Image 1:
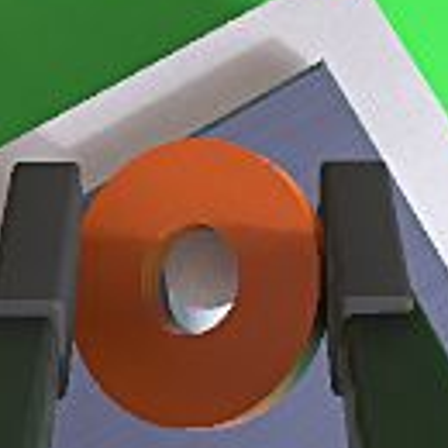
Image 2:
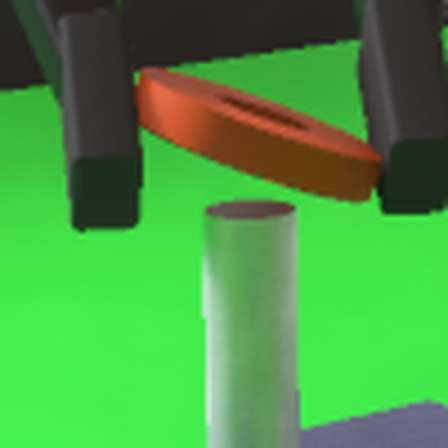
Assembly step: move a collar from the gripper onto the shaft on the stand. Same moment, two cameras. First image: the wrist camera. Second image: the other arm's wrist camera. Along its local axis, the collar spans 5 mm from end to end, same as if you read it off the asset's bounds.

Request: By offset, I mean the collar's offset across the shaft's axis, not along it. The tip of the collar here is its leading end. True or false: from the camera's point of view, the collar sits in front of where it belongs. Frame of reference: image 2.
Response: False

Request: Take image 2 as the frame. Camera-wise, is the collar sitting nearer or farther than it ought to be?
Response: farther

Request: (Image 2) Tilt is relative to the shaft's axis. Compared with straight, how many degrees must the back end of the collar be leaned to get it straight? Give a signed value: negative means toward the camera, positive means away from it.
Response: -3°

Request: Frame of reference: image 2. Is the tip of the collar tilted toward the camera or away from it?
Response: toward

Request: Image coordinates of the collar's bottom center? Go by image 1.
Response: [206, 282]

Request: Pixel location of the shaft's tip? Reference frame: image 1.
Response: [208, 260]

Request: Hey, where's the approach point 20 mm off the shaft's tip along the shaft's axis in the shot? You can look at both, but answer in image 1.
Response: [209, 230]

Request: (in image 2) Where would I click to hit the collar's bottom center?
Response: [247, 156]

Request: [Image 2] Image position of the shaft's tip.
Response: [249, 209]

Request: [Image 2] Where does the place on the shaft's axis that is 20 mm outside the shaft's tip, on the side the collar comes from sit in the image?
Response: [246, 3]

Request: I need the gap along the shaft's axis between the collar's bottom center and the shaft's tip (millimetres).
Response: 4.7 mm

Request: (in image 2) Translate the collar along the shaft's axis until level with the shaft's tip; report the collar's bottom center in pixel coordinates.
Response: [247, 203]

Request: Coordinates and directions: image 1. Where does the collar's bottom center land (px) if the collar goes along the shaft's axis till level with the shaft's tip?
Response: [206, 287]

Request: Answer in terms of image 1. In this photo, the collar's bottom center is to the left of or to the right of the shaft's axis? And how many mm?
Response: Left, 0.1 mm

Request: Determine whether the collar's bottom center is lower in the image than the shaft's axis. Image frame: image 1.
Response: Yes

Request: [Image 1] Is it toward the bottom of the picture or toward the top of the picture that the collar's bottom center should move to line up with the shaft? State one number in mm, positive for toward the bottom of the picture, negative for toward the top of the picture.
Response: -2.5
